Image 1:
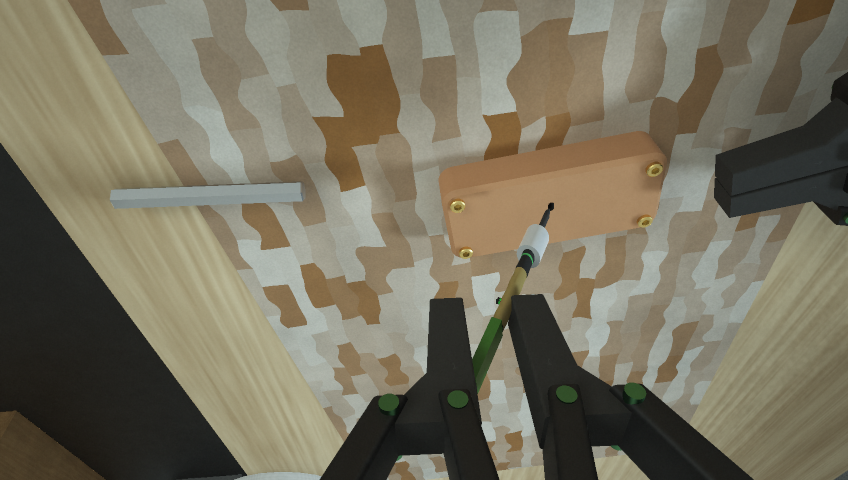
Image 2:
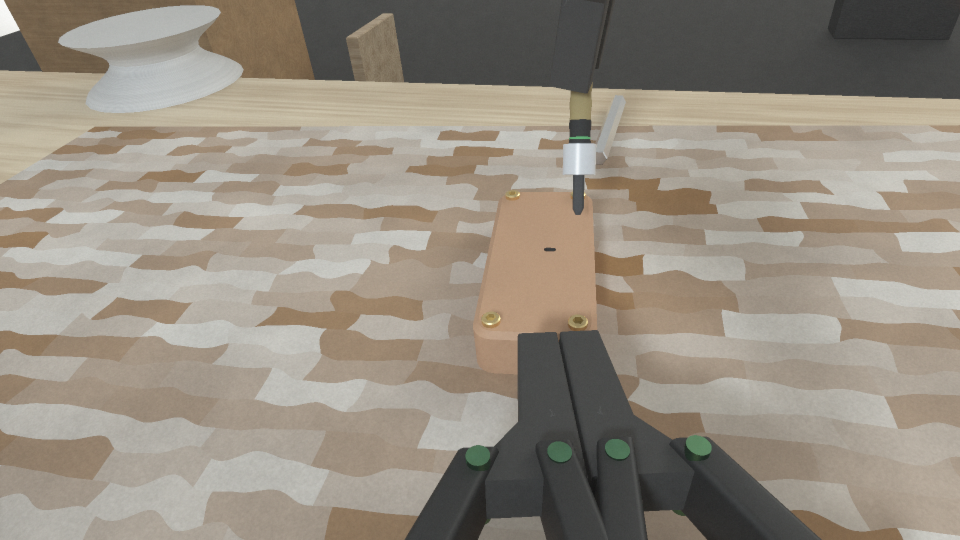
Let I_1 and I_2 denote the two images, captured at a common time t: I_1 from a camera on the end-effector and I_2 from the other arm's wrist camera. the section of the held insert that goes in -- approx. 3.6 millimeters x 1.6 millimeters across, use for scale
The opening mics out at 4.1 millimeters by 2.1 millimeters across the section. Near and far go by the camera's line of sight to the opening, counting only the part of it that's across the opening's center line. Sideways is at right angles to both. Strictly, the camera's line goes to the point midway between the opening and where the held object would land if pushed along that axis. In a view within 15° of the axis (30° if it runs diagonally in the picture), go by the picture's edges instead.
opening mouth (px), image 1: (551, 206)
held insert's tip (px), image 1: (548, 210)
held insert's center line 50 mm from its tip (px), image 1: (497, 326)
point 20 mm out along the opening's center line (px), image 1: (566, 244)
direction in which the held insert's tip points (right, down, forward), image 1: [0.44, -0.68, 0.58]
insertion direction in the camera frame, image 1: [-0.07, -0.69, 0.72]
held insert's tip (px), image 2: (577, 214)
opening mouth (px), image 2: (549, 249)
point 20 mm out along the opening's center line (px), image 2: (549, 197)
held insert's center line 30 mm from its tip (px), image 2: (580, 120)
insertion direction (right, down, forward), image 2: [0.08, 0.79, 0.61]
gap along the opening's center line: 11 mm
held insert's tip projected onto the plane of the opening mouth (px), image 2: (576, 243)
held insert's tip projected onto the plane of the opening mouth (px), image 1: (540, 189)

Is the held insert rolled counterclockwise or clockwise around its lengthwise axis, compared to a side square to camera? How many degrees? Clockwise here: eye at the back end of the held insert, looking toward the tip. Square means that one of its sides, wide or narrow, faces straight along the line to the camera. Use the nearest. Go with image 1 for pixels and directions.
Hard to tell from this view: probably between 3 degrees clockwise and 30 degrees counterclockwise. A closer look or another angle would help.

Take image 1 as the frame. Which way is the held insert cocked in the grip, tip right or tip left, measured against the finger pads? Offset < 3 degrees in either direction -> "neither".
right

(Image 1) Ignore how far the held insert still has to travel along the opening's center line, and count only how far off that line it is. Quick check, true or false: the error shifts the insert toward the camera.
True

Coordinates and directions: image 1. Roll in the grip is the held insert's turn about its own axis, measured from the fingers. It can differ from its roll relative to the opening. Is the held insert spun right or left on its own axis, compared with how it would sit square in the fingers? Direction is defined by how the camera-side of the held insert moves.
left
